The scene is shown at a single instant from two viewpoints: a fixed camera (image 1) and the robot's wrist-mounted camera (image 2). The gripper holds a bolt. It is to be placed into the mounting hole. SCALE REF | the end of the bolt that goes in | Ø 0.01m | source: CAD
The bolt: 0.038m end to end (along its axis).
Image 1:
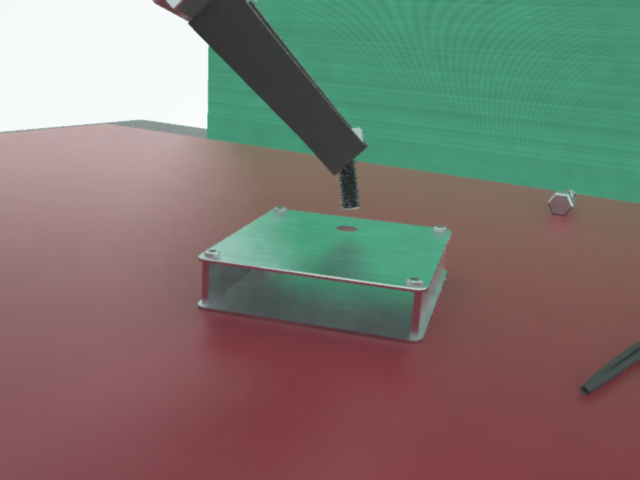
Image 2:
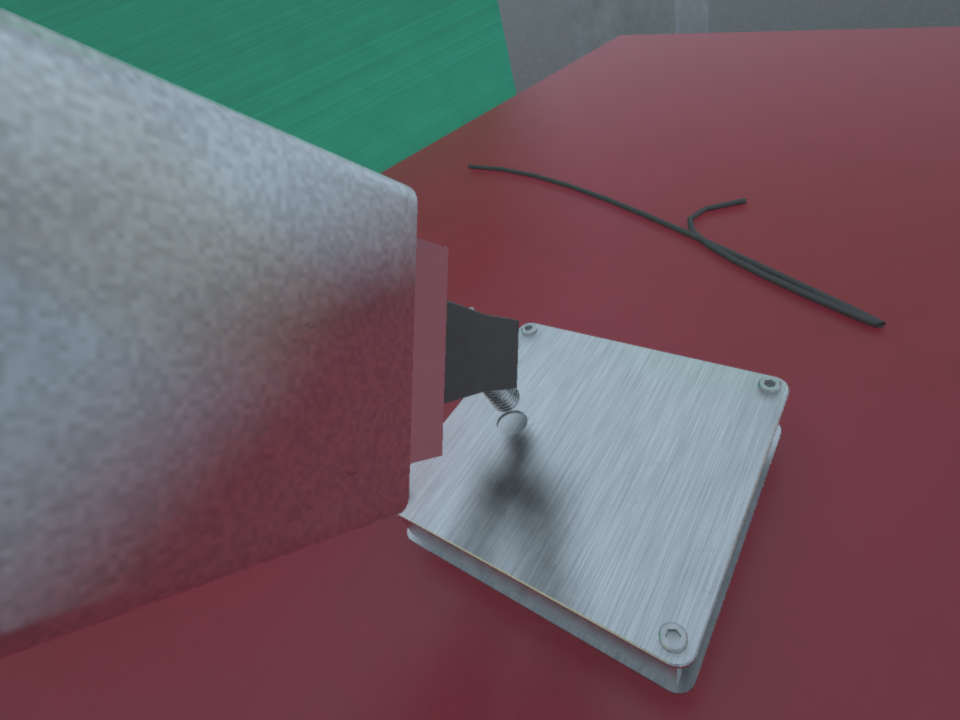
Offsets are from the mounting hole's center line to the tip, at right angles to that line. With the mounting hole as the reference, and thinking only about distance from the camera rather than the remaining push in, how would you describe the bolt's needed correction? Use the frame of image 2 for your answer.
Closer to the camera

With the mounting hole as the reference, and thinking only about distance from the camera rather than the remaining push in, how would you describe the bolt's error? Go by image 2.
Further from the camera than the target

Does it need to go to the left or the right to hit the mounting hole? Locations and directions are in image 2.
left

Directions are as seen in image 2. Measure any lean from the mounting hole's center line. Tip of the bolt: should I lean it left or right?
Left.

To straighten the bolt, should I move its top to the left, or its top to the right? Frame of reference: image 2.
Top to the right
